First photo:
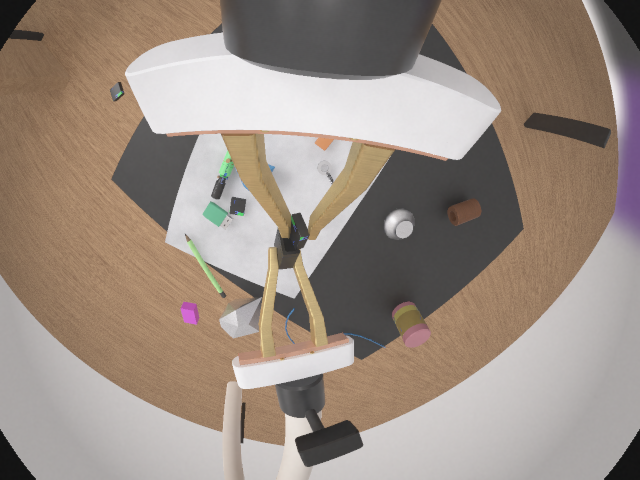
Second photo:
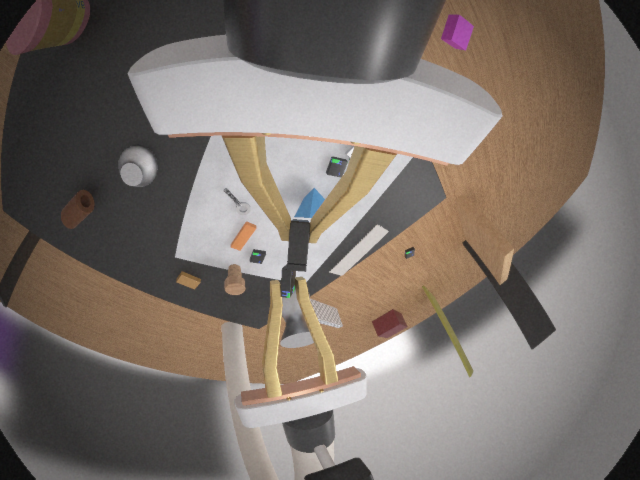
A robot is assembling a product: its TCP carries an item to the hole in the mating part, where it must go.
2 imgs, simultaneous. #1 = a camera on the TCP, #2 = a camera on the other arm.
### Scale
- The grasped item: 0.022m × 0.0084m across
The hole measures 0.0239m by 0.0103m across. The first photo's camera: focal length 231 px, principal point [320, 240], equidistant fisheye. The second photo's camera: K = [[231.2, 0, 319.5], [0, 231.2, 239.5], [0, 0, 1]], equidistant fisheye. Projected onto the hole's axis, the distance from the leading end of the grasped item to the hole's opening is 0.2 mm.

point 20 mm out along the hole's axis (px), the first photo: [292, 228]

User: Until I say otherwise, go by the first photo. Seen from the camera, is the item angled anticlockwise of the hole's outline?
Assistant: Yes

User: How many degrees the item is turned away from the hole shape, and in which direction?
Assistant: 10° counterclockwise
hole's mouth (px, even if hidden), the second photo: [296, 266]
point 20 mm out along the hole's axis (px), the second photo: [294, 288]
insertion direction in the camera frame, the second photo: [0.10, -0.99, -0.13]
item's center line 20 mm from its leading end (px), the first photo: [299, 227]
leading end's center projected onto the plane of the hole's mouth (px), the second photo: [289, 265]
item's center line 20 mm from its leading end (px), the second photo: [288, 288]
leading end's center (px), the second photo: [289, 266]
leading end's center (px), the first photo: [295, 238]
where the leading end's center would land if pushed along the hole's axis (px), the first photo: [295, 238]
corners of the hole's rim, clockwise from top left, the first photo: [280, 227], [291, 227], [296, 250], [285, 252]
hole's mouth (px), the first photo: [288, 239]

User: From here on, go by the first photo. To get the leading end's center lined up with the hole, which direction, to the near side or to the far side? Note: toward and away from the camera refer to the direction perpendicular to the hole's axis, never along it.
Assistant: near side

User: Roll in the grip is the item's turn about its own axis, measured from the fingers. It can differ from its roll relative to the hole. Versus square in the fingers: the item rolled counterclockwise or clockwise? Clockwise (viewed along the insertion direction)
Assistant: counterclockwise

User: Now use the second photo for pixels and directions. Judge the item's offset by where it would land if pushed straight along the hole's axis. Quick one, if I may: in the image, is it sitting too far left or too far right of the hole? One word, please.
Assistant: left

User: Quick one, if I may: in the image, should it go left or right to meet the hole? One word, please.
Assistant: right
